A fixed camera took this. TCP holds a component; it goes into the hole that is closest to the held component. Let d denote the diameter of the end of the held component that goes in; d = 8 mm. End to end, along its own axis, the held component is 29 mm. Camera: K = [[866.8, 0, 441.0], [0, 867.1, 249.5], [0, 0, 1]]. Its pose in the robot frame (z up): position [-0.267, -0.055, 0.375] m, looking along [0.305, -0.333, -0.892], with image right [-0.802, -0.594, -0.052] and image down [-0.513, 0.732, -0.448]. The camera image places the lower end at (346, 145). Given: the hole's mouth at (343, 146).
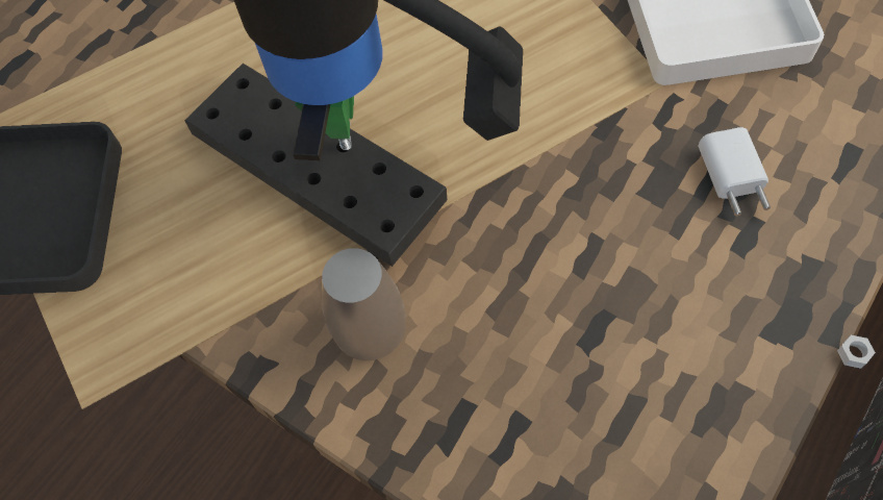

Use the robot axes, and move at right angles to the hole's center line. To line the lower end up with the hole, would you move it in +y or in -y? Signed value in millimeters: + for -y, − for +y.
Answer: -1

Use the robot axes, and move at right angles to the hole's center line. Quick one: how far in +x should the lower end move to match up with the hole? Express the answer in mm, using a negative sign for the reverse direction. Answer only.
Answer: 1

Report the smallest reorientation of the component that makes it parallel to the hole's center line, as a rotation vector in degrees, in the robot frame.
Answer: [-2, -1, 0]

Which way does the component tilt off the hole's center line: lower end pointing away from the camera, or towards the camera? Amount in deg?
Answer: Hard to tell from this view: somewhere between 22° towards and 11° away. I'd look again from closer, or from another side.

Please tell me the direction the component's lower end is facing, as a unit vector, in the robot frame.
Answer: [-0.02, 0.04, -1.00]

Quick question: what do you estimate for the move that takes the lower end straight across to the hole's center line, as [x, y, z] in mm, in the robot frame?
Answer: [1.4, 1.5, 0.0]

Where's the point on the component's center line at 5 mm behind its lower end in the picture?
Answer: (345, 141)

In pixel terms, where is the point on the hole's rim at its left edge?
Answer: (336, 148)

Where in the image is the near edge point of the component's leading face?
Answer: (347, 150)

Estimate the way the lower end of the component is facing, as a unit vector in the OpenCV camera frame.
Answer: [0.05, 0.49, 0.87]

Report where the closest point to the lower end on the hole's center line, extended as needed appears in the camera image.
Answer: (343, 146)
